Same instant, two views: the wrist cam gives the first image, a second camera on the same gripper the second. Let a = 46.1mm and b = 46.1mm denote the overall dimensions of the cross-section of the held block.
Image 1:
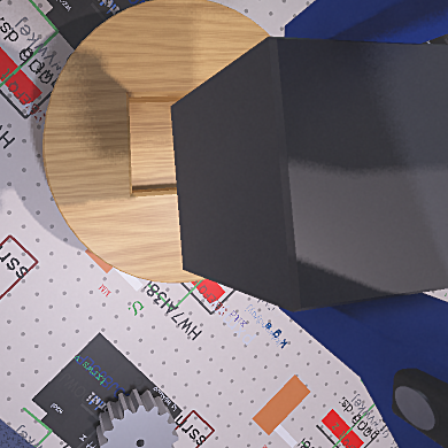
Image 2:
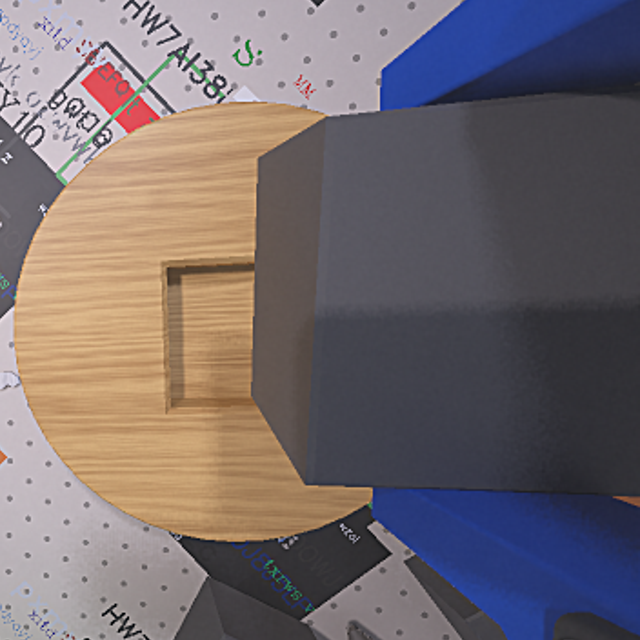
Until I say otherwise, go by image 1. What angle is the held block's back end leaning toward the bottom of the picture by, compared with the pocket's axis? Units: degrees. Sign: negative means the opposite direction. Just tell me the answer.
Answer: -7.7
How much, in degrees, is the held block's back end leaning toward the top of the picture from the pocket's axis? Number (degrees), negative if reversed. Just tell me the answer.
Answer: 7.7
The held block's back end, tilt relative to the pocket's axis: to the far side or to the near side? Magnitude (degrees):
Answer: Far side, 3.2°
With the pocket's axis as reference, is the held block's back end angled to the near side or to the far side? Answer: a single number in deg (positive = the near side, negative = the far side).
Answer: -3.2
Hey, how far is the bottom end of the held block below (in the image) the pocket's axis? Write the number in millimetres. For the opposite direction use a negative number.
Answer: 16
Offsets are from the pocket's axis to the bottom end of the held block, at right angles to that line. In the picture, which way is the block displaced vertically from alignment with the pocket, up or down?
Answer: Down
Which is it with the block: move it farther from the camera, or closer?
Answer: Move it farther from the camera, 10 mm.
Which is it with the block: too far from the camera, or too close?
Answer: Too close to the camera, 10 mm.
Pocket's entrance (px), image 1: [177, 143]
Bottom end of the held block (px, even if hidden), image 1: [246, 183]
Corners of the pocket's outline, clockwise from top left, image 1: [130, 96], [220, 94], [221, 187], [133, 193]
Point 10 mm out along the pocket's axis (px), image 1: [186, 141]
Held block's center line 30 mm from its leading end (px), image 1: [357, 170]
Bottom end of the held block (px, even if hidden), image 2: [384, 277]
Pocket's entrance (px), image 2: [244, 336]
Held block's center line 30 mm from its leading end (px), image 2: [499, 303]
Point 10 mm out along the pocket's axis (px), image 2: [252, 339]
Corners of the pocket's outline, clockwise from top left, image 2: [167, 266], [322, 257], [322, 406], [171, 409]
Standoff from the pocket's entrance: 65 mm
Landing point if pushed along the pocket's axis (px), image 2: [274, 283]
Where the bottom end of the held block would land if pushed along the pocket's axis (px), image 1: [160, 176]
